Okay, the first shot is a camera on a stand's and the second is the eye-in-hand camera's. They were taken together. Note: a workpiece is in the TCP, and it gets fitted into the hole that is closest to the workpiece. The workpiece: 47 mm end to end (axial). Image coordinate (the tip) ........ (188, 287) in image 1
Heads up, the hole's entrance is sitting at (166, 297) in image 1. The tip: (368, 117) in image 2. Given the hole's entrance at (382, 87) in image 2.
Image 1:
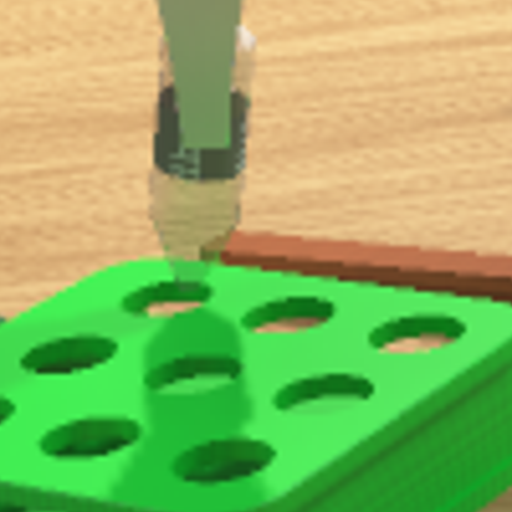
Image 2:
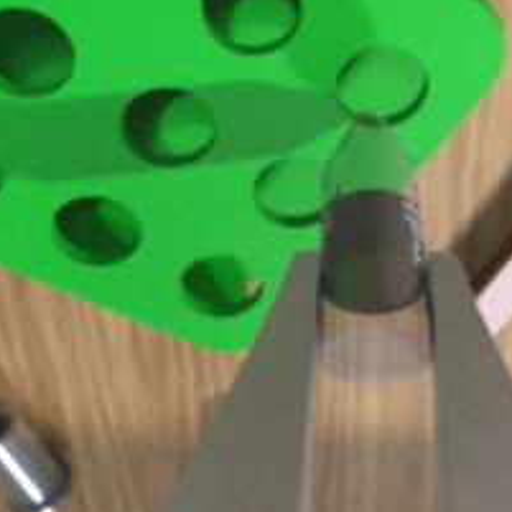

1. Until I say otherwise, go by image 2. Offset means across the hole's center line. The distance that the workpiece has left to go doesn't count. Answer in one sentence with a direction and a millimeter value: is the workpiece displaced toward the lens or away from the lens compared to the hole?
It is displaced 3.7 mm away from the lens.
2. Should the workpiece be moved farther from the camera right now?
No
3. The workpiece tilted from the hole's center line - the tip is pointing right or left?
right
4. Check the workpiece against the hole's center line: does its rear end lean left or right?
left
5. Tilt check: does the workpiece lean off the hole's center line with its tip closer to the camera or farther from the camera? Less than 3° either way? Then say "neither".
closer
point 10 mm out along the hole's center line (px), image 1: (157, 244)
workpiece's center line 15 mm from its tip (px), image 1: (195, 208)
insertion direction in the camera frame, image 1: [0.11, 0.91, 0.40]
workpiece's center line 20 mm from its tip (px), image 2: (371, 205)
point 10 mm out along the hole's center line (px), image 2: (389, 117)
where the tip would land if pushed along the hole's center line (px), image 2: (366, 109)
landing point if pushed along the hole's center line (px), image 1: (190, 300)
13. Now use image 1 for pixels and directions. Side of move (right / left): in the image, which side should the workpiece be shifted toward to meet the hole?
Left
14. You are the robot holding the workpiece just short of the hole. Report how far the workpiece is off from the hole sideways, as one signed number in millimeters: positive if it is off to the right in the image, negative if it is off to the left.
+4.0 mm
